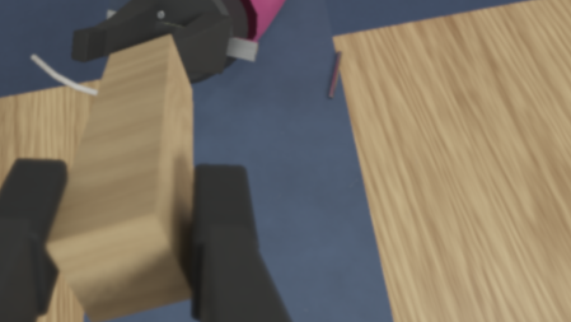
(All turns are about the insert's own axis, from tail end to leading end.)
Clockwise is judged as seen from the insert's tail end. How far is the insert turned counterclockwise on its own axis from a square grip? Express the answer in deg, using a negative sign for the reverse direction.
21.4

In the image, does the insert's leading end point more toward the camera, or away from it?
Away
